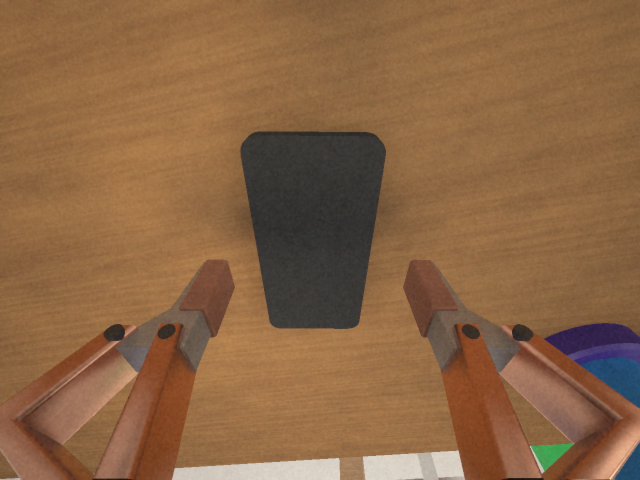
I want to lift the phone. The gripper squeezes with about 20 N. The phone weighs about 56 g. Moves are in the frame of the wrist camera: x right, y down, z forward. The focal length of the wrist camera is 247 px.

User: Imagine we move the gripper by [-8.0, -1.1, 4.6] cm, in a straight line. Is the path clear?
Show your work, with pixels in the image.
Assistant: Path of the gripper's tip: [319, 274] to [187, 246]
Height above the table: 4.4 cm to 0.0 cm
After 7.6 cm, a finger hits the phone at [269, 239].
Answer: No
